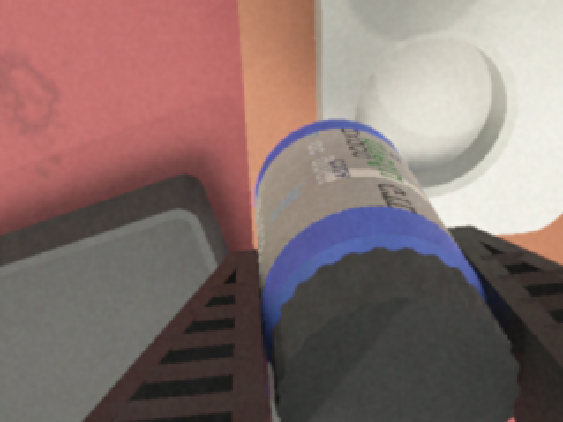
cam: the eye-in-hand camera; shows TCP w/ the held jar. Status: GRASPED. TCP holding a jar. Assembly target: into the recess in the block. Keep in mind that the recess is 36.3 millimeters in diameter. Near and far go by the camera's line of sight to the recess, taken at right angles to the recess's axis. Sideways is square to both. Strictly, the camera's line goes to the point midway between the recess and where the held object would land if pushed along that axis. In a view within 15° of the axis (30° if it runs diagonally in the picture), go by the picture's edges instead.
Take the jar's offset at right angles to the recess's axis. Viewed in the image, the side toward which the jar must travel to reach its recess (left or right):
Right

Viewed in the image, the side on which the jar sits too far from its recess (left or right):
Left

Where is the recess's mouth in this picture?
(432, 119)

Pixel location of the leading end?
(330, 191)

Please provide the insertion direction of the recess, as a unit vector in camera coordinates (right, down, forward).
[0.00, -0.51, 0.86]

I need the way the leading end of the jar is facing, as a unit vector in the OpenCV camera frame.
[0.00, -0.51, 0.86]

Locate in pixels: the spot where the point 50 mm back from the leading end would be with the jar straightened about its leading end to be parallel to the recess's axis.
(373, 327)

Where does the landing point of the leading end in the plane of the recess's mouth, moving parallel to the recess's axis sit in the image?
(312, 135)

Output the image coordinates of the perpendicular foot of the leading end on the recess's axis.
(478, 172)
